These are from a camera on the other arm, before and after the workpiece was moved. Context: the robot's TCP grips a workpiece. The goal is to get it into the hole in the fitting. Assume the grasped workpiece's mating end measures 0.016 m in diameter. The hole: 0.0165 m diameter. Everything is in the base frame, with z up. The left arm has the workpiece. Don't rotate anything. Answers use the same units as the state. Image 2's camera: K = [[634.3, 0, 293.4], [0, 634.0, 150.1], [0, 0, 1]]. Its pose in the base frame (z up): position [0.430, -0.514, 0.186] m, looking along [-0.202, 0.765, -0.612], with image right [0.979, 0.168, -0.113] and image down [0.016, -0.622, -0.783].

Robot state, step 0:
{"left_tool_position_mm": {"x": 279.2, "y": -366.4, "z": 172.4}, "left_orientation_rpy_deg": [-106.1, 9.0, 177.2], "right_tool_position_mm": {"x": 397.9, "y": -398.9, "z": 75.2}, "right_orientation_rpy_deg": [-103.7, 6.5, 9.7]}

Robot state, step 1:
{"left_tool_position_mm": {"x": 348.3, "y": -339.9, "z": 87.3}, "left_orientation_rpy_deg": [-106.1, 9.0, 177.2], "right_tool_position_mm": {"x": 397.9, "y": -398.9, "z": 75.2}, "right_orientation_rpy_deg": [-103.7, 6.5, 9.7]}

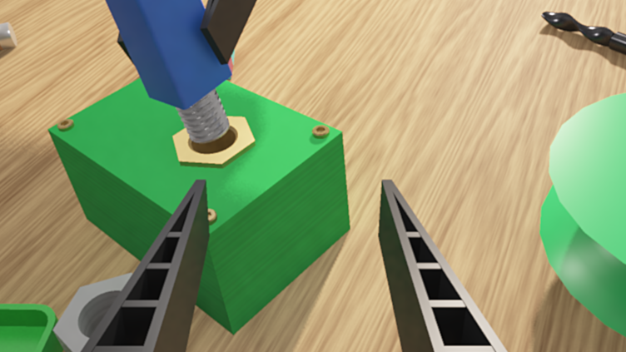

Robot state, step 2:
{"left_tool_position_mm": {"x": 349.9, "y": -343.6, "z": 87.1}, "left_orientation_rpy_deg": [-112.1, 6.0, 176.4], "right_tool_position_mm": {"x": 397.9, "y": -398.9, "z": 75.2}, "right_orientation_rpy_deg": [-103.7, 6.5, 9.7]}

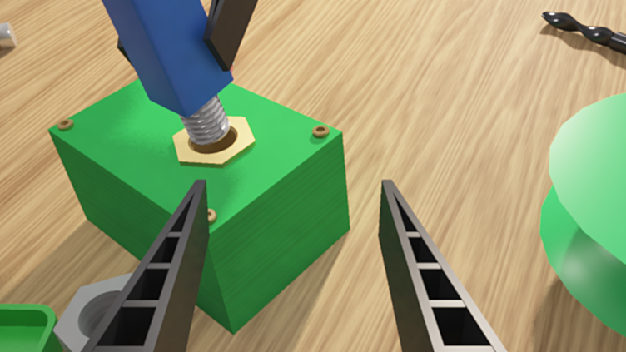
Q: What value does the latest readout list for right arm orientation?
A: [-103.7, 6.5, 9.7]
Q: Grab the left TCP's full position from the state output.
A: {"x": 349.9, "y": -343.6, "z": 87.1}
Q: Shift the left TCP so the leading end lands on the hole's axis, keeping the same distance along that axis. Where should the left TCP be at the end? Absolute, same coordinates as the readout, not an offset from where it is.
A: {"x": 351.5, "y": -346.2, "z": 87.1}
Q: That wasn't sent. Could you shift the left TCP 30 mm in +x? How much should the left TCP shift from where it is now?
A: {"x": 30.0, "y": 0.0, "z": 0.0}
